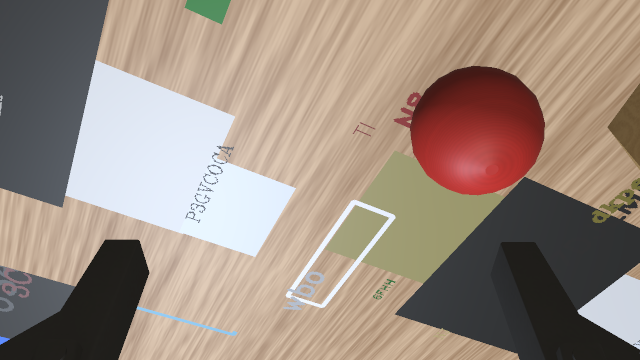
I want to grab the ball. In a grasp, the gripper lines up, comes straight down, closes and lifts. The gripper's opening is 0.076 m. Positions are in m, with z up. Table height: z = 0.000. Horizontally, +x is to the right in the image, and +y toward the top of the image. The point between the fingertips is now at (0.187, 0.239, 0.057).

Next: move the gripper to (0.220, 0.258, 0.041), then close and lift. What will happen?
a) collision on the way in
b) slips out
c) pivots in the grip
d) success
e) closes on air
e

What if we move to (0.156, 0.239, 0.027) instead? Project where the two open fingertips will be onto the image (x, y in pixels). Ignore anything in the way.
(61, 173) and (349, 175)

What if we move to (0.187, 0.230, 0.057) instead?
(153, 284) and (486, 286)

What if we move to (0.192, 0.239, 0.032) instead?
(191, 185) and (487, 186)

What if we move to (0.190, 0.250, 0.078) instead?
(114, 305) and (560, 308)

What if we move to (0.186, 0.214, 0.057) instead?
(165, 328) and (470, 330)
